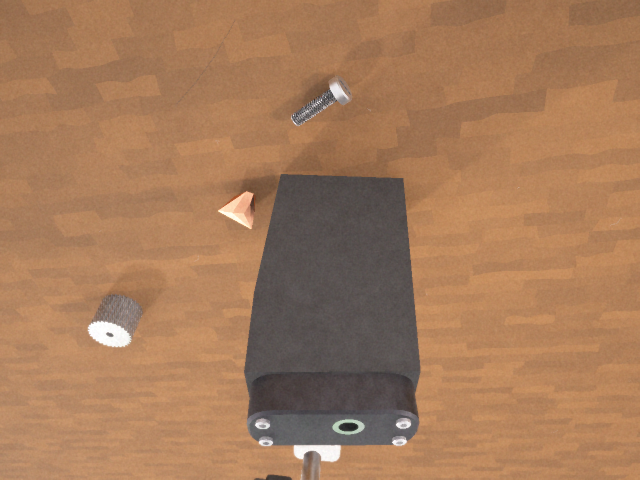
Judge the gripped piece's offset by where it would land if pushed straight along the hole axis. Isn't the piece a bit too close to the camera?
No
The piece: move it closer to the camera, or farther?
Closer
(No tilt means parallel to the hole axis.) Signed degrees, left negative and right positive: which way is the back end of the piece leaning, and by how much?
-5°
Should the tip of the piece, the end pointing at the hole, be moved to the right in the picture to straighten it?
No
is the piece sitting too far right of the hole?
no
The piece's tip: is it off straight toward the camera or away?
Away, by 10°.
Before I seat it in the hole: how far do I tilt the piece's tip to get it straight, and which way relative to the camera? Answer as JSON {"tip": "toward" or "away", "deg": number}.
{"tip": "toward", "deg": 10}
